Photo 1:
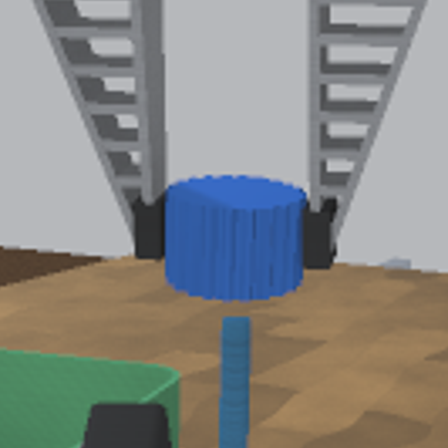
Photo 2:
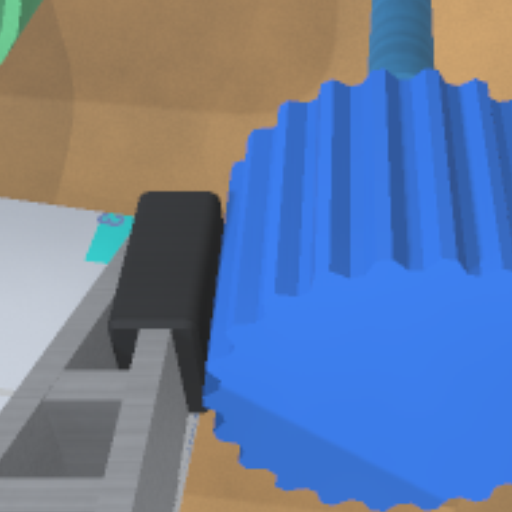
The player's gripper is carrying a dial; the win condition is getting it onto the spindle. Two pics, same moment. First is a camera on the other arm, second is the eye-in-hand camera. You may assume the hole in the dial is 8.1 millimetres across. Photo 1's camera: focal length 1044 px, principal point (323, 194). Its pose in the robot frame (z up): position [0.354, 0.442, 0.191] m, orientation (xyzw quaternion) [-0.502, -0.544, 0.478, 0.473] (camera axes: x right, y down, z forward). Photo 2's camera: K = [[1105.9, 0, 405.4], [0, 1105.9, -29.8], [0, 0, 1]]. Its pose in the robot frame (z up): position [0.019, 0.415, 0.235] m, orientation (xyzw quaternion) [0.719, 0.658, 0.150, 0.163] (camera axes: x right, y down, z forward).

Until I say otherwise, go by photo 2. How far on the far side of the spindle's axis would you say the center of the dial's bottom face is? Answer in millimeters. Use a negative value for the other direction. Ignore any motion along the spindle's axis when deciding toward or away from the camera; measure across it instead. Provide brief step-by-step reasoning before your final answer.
Photo 2: leading end at (400, 200), spindle at (400, 103)
Photo 1: leading end at (234, 278), spindle at (236, 319)
Let g be the gap along the axis, d the offset away from photo 2's camera, and s the offset to the right in photo 2
s ≈ 0.0 mm
In photo 2 it looks 10.0 mm out along the axis: 0.54 g + 0.84 d = 10.0
In photo 1 it looks 10.5 mm out along the axis: 0.98 g - 0.21 d - 0.05 s = 10.5
Solving: g = 11.7 mm, d = 4.4 mm
So: +4.4
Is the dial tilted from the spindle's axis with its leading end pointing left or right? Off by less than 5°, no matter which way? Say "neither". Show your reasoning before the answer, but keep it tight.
Leading end at (400, 200)
20 mm back along its center line: (408, 366)
If it were straight, that would be at (399, 343)
The difference has a component of 9.5 px right
At about 11.39 px/mm, that's 9.5 / 11.39 = 0.8 mm
Its back end leans asin(0.8 / 20) = 2° that way, so its leading end points left
So: neither
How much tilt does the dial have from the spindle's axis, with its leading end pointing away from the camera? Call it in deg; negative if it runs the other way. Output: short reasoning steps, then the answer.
Leading end at (400, 200)
20 mm back along its center line: (408, 366)
If it were straight, that would be at (399, 343)
The difference has a component of 25.6 px away from the camera
At about 8.56 px/mm, that's 25.6 / 8.56 = 3.0 mm
Its back end leans asin(3.0 / 20) = 9° that way, so its leading end points toward the camera
So: -9
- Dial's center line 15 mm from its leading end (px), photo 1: (235, 222)
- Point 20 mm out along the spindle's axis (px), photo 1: (238, 243)
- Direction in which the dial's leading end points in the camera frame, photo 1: [-0.05, 0.97, 0.25]
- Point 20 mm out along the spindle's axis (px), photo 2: (400, 217)
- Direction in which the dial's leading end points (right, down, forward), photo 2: [-0.04, -0.56, 0.83]
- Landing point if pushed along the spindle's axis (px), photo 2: (400, 136)
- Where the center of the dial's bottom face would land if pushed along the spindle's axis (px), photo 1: (232, 322)
